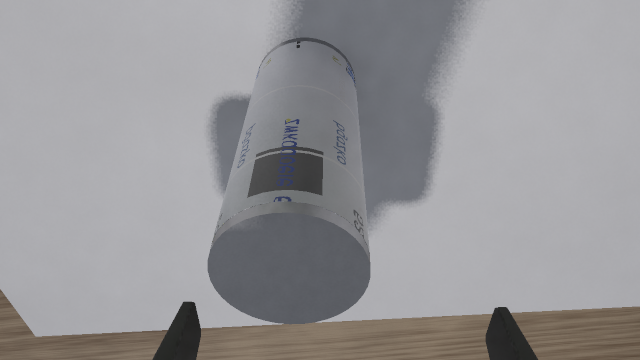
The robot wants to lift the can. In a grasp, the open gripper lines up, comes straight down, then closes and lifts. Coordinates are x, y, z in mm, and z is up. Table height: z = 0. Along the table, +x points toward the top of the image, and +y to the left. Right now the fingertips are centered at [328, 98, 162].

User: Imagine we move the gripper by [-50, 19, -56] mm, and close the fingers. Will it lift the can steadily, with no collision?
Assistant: No.

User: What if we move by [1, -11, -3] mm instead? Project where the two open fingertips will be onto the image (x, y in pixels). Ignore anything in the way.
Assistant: [240, 304] and [529, 309]

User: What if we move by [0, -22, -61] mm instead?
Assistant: [293, 178] and [508, 181]
